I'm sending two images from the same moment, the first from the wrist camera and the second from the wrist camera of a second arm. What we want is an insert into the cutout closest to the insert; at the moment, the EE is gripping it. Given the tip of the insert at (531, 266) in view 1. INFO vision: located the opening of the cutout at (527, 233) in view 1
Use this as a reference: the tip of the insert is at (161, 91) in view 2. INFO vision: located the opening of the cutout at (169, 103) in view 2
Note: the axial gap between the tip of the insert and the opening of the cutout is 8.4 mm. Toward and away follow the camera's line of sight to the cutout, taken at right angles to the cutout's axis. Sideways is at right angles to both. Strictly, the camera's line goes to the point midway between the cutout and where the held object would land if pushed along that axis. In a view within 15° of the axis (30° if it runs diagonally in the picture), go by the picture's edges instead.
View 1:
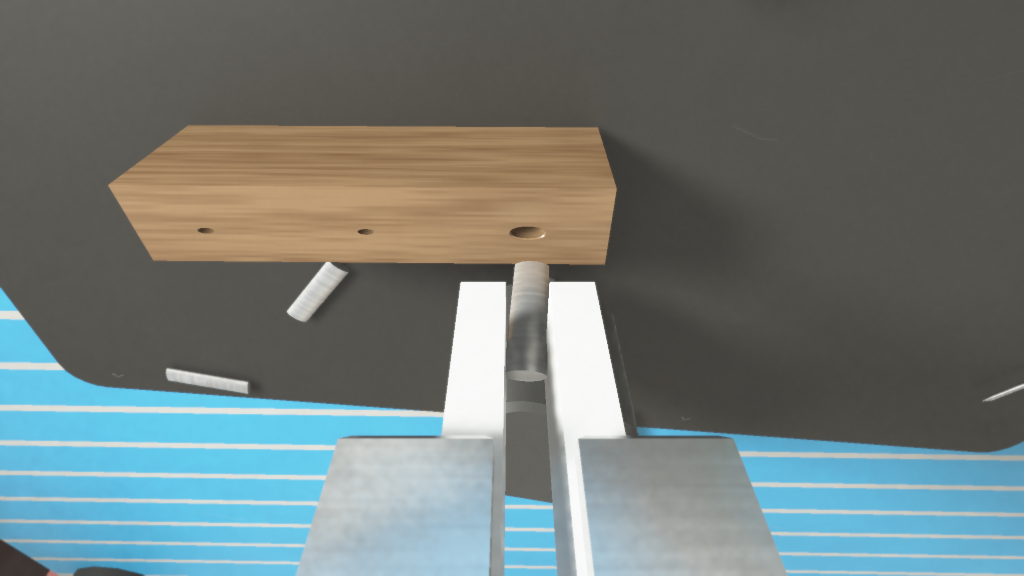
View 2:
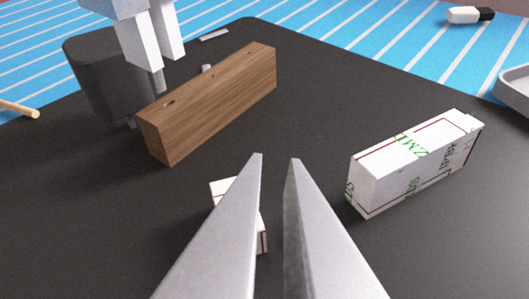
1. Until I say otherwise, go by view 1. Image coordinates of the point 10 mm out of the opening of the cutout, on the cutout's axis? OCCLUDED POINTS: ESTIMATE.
(528, 258)

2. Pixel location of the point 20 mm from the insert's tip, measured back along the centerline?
(528, 329)

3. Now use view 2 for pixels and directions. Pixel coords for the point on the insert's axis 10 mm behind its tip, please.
(157, 76)

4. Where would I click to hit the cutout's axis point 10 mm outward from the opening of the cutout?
(165, 89)

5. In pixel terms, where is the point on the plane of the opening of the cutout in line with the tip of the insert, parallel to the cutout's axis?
(164, 102)

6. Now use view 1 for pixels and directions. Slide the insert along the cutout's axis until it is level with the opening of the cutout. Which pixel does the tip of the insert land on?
(531, 244)

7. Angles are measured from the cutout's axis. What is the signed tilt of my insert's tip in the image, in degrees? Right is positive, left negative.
3°

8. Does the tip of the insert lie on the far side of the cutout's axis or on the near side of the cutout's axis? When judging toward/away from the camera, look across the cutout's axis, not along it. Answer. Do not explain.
Far side

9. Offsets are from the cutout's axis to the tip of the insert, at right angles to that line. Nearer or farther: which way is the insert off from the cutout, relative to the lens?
Farther

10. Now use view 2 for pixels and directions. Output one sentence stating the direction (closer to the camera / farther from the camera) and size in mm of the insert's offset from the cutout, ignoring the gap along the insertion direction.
The insert is 2.4 mm farther from the camera.

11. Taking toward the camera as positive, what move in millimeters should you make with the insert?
2.4 mm

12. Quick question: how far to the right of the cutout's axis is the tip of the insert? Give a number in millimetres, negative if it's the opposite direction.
-2.6

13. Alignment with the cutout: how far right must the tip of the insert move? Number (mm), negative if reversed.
2.6
